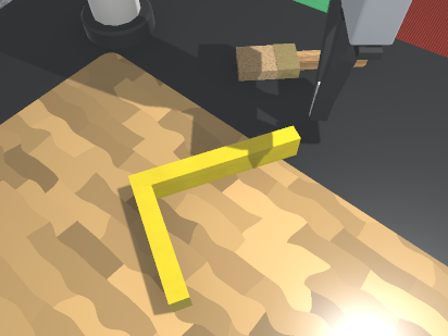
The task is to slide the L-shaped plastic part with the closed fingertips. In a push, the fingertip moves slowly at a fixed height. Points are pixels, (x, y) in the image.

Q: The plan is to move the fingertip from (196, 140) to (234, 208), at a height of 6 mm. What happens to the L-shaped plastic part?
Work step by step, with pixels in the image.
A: In the image, it goes mostly down.
The center of mass is at (196, 195).
The push's line passes right of the center of mass.
Pushing down, right of the center of mass, turns it clockwise.
Answer: It slides, and turns clockwise by about 35° (seen from above).
